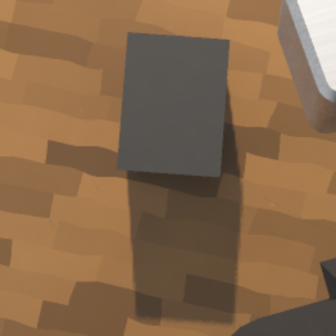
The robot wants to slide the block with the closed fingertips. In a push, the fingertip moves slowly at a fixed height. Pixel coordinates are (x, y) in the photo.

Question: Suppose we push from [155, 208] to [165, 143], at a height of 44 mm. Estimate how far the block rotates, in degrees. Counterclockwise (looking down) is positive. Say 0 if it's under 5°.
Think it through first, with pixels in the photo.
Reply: In the photo, it goes mostly up.
The center of mass is at [174, 108].
The push's line passes through the center of mass.
Pushing up, through the center of mass, slides it with almost no turn.
Answer: 0
